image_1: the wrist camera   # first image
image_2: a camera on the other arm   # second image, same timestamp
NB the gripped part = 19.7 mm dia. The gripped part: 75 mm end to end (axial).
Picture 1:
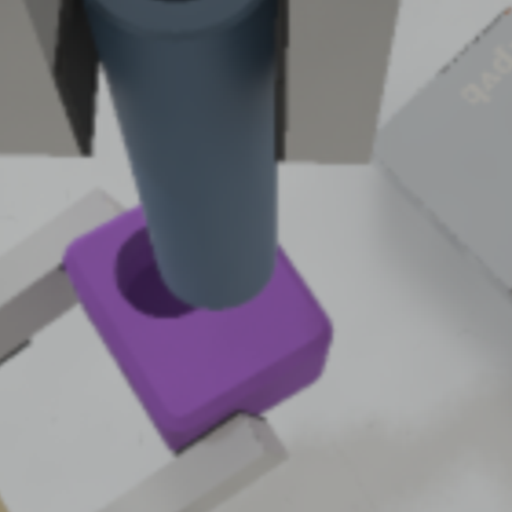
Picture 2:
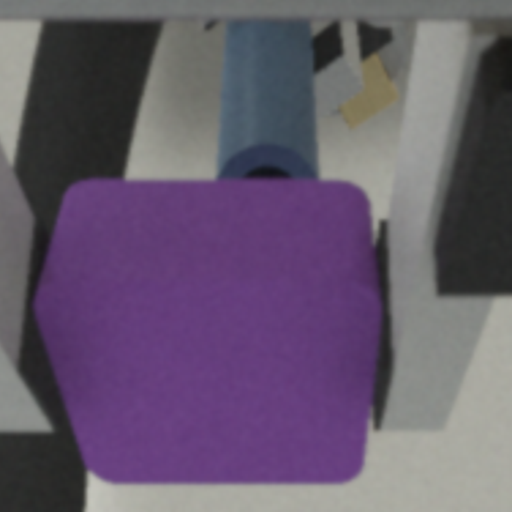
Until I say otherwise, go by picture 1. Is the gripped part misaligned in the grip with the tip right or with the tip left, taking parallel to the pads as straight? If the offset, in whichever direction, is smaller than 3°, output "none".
none
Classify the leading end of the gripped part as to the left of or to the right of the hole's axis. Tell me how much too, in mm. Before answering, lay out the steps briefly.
Tip at (217, 254), hole at (166, 269)
Gap along the axis ≈ 29.0 mm
Pushed straight in, it lands at (220, 312)
Its miss has a component of 48.1 px right
Scale that way ≈ 5.21 px/mm
Offset = 48.1 / 5.21 = 9.2 mm
So: 9.2 mm right
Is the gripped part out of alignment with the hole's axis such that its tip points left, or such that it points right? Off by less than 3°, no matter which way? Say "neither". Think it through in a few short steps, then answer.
Tip at (217, 254)
50 mm back along its center line: (195, 90)
If it were straight, that would be at (207, 91)
The difference has a component of 12.4 px left
At about 8.42 px/mm, that's 12.4 / 8.42 = 1.5 mm
Its back end leans asin(1.5 / 50) = 2° that way, so its tip points right
So: neither
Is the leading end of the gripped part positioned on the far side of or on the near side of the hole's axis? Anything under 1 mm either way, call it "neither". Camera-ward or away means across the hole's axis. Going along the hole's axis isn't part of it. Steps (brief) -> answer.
Picture 1: tip at (217, 254), hole at (166, 269)
Picture 2: tip at (268, 197), hole at (182, 273)
Let g be the gap along the axis, d the offset away from picture 1's camera, and s the offset to the right in picture 1
s ≈ 9.2 mm
In picture 1 it looks 1.1 mm out along the axis: 0.38 g + 0.92 d - 0.06 s = 1.1
In picture 2 it looks 15.9 mm out along the axis: 0.58 g - 0.49 d - 0.65 s = 15.9
Solving: g = 29.1 mm, d = -10.2 mm
So: Near side
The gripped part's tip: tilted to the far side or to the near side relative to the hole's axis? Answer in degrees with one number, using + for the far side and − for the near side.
0
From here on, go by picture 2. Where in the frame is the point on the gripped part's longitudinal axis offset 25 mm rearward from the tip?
(268, 124)
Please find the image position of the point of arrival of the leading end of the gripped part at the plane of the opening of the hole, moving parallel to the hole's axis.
(264, 297)
